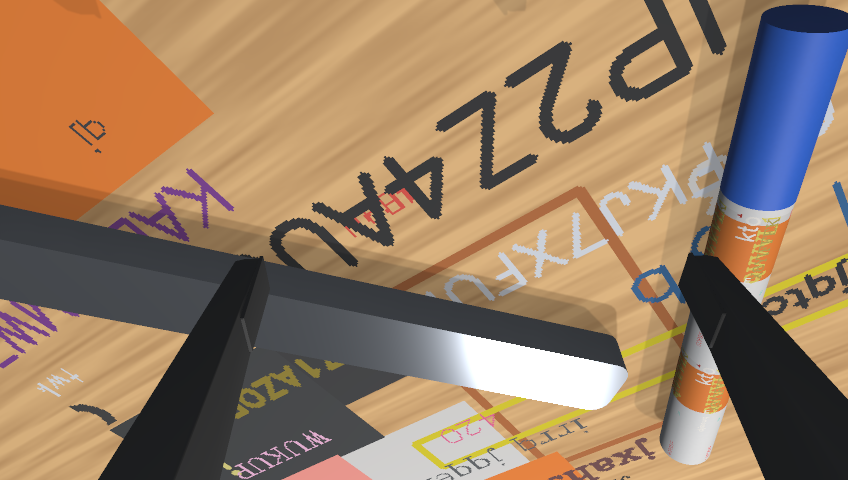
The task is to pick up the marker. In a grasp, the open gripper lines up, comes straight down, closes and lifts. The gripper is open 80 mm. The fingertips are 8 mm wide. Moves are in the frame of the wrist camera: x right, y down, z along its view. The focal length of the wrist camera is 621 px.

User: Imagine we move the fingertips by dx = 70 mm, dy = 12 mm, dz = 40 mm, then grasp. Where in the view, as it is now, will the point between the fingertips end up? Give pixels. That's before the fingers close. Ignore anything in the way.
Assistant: [736, 308]

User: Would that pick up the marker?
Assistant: No.

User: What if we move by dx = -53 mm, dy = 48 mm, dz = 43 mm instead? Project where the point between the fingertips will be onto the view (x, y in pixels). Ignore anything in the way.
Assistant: [257, 447]

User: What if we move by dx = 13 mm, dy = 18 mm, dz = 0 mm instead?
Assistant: [542, 364]

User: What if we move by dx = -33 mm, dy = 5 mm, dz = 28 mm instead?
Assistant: [324, 285]

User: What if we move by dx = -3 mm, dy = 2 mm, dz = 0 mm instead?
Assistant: [461, 279]

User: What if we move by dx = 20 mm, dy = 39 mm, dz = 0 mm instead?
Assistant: [580, 472]

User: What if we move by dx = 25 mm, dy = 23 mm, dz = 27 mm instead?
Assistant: [573, 362]
